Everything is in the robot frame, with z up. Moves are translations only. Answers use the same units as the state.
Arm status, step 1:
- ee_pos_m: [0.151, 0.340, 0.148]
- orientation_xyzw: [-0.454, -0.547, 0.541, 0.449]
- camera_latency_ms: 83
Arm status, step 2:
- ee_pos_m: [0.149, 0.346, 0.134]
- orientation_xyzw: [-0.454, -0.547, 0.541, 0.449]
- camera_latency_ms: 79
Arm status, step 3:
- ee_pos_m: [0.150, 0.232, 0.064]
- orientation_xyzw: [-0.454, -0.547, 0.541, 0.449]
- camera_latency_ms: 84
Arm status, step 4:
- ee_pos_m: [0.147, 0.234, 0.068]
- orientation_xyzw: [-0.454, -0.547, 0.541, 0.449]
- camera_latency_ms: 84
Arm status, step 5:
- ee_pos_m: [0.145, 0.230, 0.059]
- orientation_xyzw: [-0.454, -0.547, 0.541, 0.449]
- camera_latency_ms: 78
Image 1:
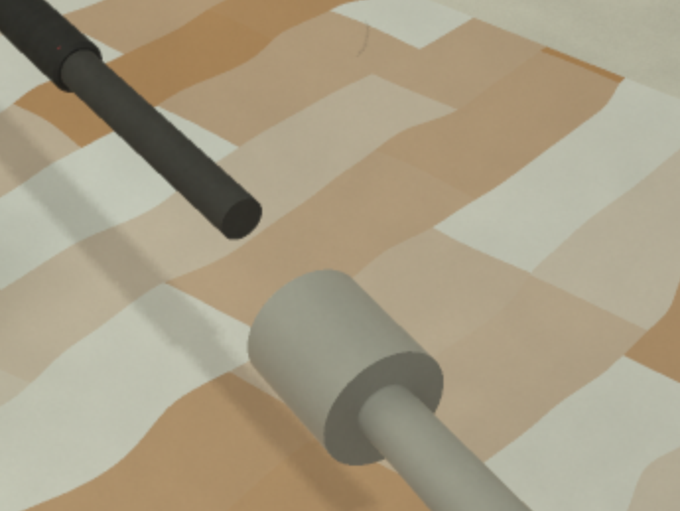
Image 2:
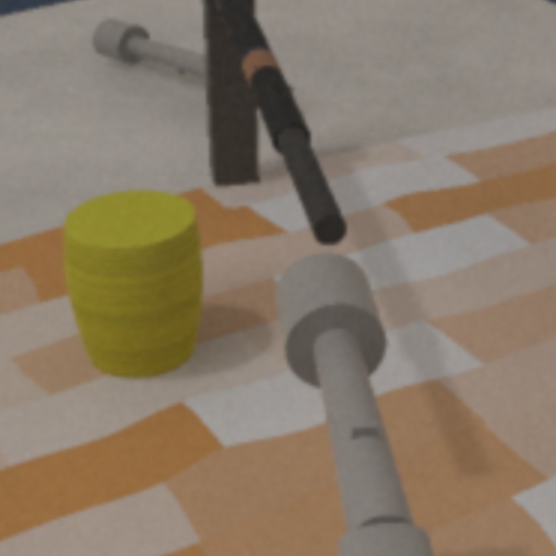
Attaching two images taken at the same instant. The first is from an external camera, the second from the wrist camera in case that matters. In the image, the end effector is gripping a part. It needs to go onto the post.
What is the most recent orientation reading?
[-0.454, -0.547, 0.541, 0.449]

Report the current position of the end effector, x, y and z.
[0.145, 0.230, 0.059]
